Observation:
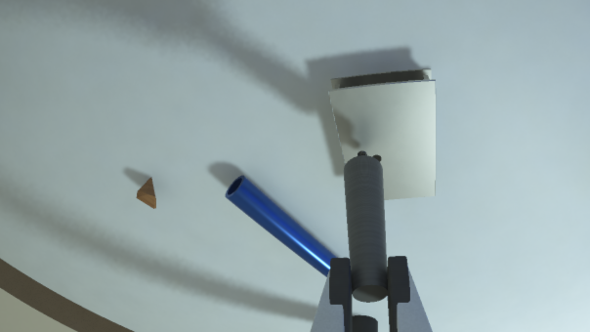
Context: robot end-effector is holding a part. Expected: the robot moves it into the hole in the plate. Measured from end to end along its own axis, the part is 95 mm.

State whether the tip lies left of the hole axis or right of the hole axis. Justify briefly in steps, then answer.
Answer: Tip at [362, 154], hole at [376, 158]
Gap along the axis ≈ 4.8 mm
Pushed straight in, it lands at [362, 149]
Its miss has a component of 14.2 px left
Scale that way ≈ 1.61 px/mm
Offset = 14.2 / 1.61 = 8.8 mm
So: left
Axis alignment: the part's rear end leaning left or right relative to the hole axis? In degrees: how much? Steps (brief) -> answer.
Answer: Tip at [362, 154]
50 mm back along its center line: [365, 213]
If it were straight, that would be at [360, 214]
The difference has a component of 4.8 px right
At about 2.02 px/mm, that's 4.8 / 2.02 = 2.4 mm
Its rear end leans asin(2.4 / 50) = 3° that way, so its tip points left
So: right, 3°
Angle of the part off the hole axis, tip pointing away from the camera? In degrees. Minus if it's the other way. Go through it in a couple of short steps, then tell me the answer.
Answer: If it were straight, the part would be seen about 36° from end-on
It's seen about 36° from end-on
Its rear end leans 36 - 36 = 0°
So: 0
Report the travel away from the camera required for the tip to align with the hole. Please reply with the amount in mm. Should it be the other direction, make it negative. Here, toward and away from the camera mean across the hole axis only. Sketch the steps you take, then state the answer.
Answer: Tip at [362, 154], hole at [376, 158]
Gap along the axis ≈ 4.8 mm
Pushed straight in, it lands at [362, 149]
Its miss has a component of 9.0 px toward the camera
Scale that way ≈ 1.28 px/mm
Offset = 9.0 / 1.28 = 7.0 mm
So: 7.0
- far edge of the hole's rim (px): [376, 162]
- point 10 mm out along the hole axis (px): [376, 168]
